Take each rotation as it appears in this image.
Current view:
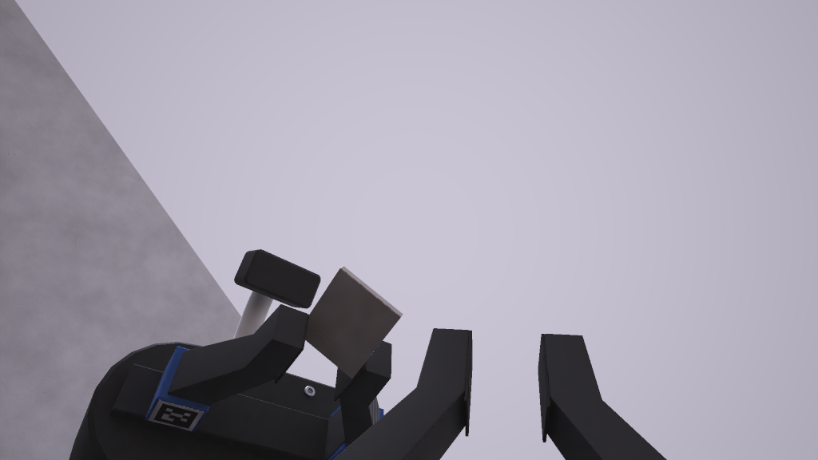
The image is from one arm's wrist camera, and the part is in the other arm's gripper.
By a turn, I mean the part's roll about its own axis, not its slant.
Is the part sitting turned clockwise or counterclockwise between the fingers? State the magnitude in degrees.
clockwise, 29 degrees
